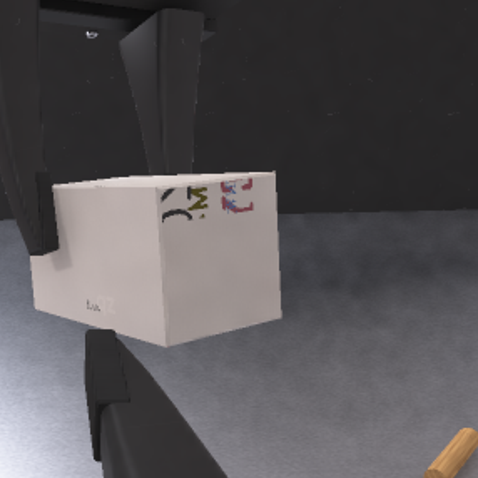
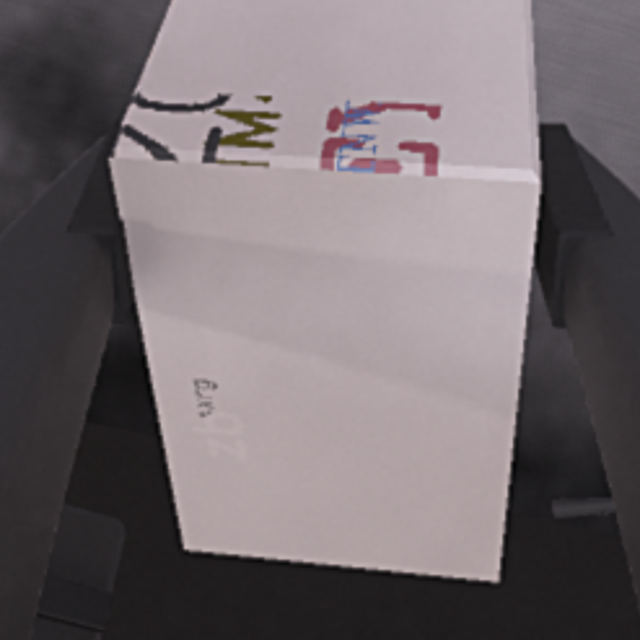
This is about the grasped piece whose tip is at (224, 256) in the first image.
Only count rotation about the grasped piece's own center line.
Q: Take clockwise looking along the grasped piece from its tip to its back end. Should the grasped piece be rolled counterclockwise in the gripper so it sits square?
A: No
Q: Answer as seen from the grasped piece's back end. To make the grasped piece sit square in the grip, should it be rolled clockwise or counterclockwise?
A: Counterclockwise
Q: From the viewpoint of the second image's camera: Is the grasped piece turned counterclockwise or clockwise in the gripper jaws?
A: Clockwise
